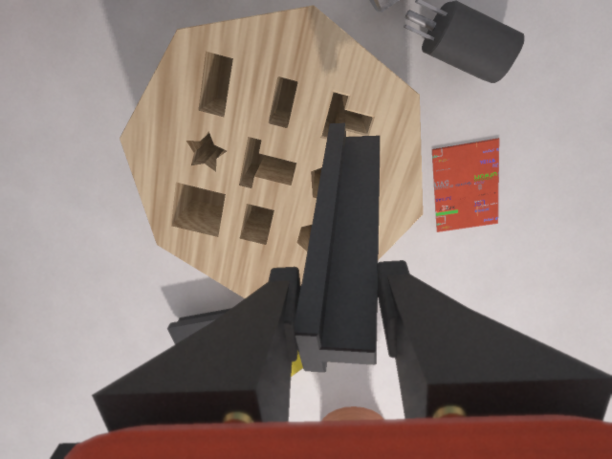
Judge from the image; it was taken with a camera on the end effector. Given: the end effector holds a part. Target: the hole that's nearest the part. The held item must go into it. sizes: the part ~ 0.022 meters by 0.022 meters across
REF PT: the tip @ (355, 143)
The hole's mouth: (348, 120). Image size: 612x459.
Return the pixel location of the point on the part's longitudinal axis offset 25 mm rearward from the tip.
(352, 177)
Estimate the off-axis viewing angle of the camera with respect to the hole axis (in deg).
12.0°
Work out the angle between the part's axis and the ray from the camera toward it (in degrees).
33.8°
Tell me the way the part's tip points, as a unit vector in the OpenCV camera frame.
[0.13, -0.71, 0.69]
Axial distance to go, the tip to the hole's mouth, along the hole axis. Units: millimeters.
Unclear when looking along the axis: probably 23 to 46 mm. A side view would help.
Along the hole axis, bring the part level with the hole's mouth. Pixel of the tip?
(352, 128)
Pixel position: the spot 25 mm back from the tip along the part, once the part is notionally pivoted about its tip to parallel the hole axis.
(359, 159)
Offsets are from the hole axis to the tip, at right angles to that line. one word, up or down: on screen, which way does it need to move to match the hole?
up
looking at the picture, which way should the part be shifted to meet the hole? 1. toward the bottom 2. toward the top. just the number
2
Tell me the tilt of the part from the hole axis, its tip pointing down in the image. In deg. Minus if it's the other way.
-19.3
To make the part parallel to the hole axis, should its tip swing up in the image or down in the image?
down
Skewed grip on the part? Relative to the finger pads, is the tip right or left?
right
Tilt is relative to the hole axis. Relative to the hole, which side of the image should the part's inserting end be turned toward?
Left
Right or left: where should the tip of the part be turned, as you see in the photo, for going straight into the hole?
left
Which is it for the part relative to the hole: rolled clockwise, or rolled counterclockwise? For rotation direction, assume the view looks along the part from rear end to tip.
counterclockwise
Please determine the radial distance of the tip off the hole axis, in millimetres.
4.7 mm
